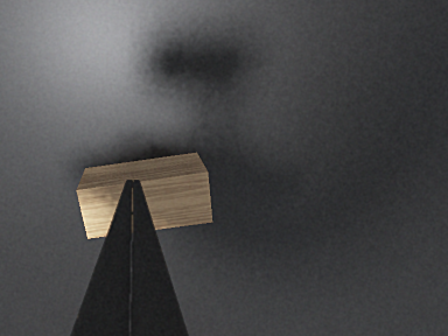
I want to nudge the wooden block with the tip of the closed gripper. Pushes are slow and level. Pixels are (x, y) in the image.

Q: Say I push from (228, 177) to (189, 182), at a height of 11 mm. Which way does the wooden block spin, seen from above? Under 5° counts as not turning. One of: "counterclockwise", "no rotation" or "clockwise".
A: no rotation
